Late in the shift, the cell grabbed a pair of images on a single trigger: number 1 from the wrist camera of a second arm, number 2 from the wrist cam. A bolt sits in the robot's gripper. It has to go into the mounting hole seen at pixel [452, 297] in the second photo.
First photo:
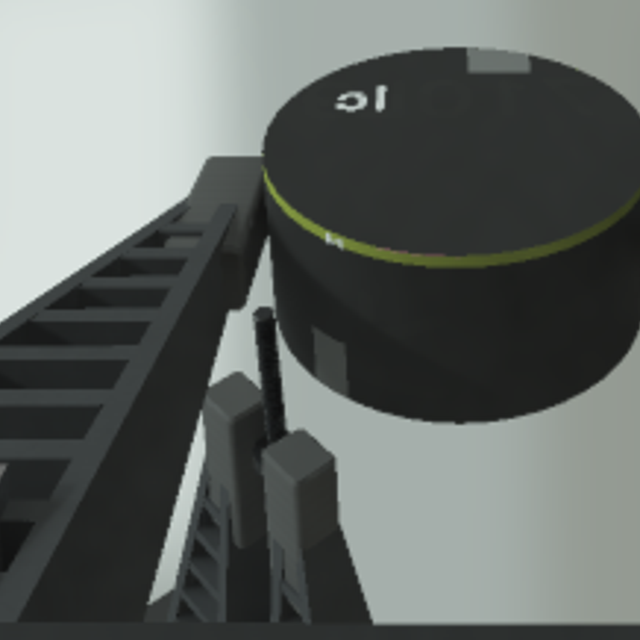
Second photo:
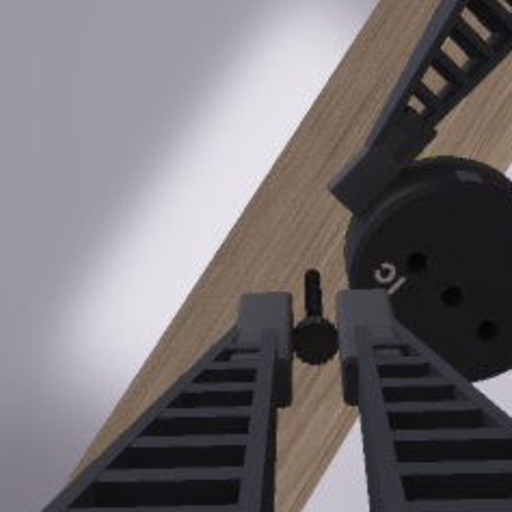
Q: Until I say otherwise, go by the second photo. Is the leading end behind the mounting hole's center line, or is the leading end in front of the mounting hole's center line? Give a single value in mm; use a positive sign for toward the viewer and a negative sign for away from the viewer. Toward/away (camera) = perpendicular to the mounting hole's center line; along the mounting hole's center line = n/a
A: 16

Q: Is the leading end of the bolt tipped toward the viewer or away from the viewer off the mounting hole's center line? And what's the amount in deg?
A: 1° toward

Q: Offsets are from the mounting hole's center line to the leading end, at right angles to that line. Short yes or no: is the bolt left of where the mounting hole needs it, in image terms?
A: Yes

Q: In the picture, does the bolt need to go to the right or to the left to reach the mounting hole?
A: It needs to go to the right.
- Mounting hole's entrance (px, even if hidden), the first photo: [465, 284]
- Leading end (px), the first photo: [263, 312]
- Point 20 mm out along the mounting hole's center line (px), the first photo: [467, 416]
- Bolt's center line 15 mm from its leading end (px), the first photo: [273, 400]
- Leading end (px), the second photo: [312, 276]
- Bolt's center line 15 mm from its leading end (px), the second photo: [314, 312]
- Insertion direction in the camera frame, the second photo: [0.02, -0.19, 0.98]
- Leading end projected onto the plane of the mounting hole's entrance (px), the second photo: [311, 248]
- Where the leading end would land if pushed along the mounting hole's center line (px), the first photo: [255, 223]
